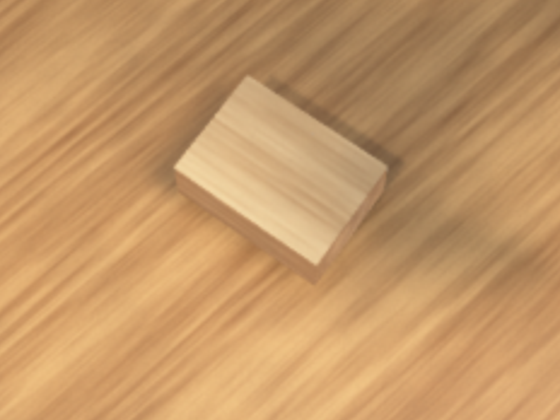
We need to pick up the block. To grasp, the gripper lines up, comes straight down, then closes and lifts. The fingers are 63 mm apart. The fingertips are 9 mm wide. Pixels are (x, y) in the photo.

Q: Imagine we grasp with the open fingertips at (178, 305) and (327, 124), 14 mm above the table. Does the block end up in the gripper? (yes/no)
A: yes
